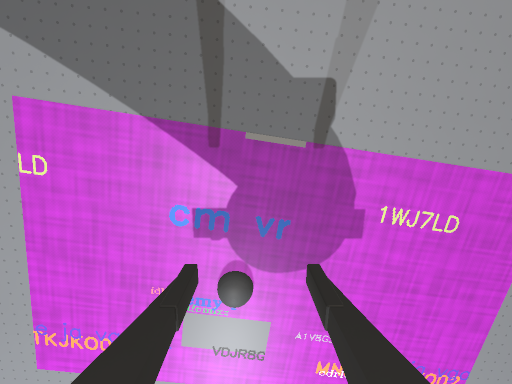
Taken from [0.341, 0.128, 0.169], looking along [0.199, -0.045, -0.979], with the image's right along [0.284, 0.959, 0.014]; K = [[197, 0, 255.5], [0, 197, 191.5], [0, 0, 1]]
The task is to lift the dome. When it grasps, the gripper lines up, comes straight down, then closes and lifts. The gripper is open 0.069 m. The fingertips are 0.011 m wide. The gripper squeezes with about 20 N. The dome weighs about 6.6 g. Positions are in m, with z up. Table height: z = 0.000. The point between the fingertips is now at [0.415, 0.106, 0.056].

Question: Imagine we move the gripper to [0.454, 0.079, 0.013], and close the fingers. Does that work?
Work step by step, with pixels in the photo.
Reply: Open fingertips: [198, 289] and [275, 289]
Their height above the table: 0.013 m
Way in: clear.
The fingers overlap it by 0.004 m from their tips.
They meet a corner or a slope.
That's too steep for friction to hold.
Answer: No

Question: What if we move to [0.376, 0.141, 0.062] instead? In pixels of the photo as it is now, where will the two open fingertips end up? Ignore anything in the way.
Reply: [230, 204] and [353, 205]

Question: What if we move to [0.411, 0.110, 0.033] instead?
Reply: [211, 249] and [303, 249]
